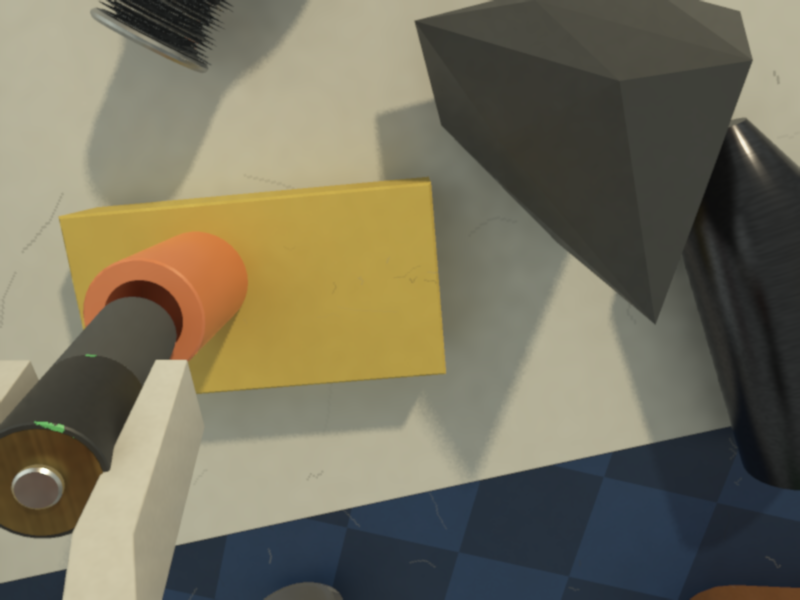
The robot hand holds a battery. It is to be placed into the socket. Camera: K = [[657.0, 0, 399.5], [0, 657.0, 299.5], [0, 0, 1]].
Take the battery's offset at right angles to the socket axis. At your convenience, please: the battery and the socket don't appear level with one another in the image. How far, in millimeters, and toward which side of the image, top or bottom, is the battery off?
Toward the bottom, 1.8 mm
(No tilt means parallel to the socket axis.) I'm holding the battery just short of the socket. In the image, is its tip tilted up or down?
Up
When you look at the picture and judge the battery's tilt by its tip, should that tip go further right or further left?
The tip should go further right.
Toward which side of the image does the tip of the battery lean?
Left
